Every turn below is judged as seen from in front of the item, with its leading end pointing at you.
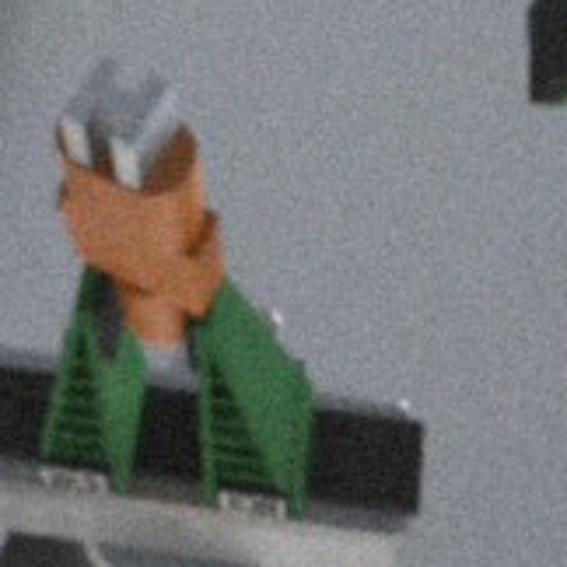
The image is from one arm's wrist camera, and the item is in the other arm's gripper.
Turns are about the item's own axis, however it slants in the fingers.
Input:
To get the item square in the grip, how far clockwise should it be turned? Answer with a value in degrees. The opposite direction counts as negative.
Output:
-18.8
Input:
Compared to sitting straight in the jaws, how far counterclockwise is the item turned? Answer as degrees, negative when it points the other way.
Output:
-18.8
